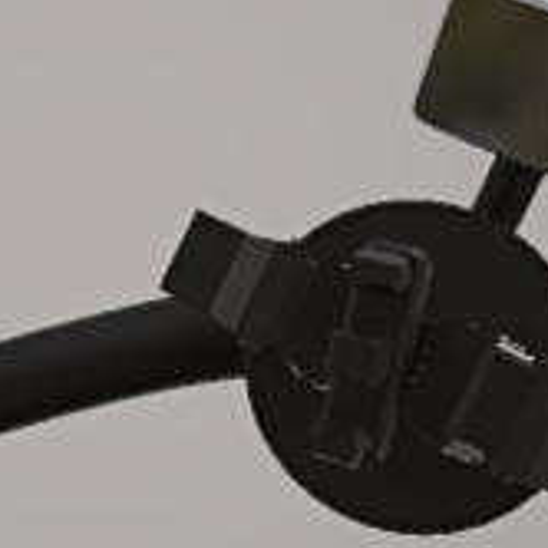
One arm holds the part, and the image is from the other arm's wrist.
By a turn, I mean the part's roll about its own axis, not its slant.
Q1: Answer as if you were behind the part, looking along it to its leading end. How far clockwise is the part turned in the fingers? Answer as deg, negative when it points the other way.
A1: 12

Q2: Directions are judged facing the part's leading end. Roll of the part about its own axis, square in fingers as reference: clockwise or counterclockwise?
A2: counterclockwise

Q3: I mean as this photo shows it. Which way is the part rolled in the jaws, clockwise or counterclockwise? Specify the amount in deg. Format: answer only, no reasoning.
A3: counterclockwise, 12°

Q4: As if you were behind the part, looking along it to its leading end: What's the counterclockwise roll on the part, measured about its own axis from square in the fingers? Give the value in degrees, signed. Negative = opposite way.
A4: -12
